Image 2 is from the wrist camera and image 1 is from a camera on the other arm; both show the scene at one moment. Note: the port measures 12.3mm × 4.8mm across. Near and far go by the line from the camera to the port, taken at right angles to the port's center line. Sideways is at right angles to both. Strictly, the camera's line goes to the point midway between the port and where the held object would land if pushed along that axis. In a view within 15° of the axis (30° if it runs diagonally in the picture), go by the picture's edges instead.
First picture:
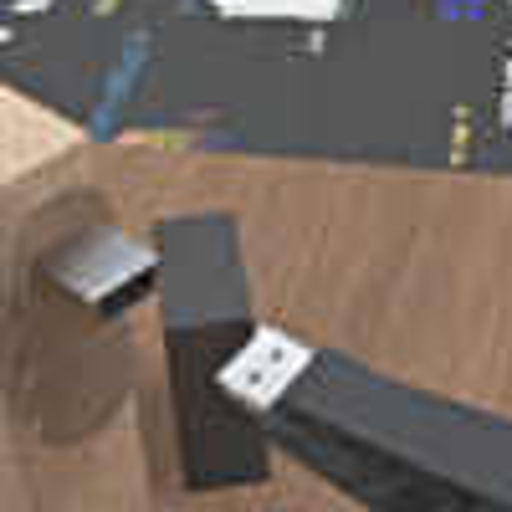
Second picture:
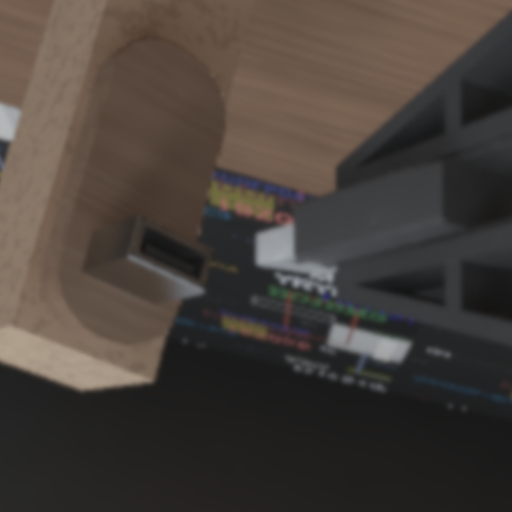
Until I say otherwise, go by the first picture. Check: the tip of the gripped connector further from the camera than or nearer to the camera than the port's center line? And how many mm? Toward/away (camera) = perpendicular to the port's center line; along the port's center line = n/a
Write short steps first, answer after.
The first picture: tip at (245, 359), port at (126, 294)
The second picture: tip at (290, 254), port at (173, 253)
Let g be the gap along the axis, d the offset away from the first picture's camera, and s the offset downward in the first picture
s ≈ -1.5 mm
In the first picture it looks 22.2 mm out along the axis: 0.77 g + 0.64 d = 22.2
In the second picture it looks 5.1 mm across the axis (down is positive): -1.0 d + 0.05 s = 5.1
Solving: g = 33.1 mm, d = -5.2 mm
Answer: 5.2 mm nearer
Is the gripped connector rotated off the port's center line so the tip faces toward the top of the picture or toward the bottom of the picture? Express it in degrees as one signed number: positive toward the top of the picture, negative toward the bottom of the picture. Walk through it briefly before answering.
Tip at (245, 359)
10 mm back along its center line: (288, 386)
If it were straight, that would be at (288, 386)
The difference has a component of 0.0 px toward the bottom of the picture
At about 6.29 px/mm, that's 0.0 / 6.29 = 0.0 mm
Its back end leans asin(0.0 / 10) = 0° that way
Answer: 0
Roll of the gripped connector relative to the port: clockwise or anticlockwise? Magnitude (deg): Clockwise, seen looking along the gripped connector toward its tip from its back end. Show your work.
Across its tip, its midline runs from (220, 385) to (269, 333)
Matched to the port, that would run from (218, 378) to (271, 340)
So it's rolled about 16° anticlockwise
Answer: 16° anticlockwise
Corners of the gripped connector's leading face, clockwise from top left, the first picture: (265, 325), (273, 341), (224, 393), (216, 377)
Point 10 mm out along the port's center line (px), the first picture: (163, 318)
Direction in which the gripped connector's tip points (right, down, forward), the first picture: [-0.72, -0.34, 0.60]
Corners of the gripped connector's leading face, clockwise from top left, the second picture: (256, 233), (322, 245), (322, 275), (255, 265)
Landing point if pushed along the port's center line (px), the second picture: (174, 285)
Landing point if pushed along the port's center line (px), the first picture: (115, 277)
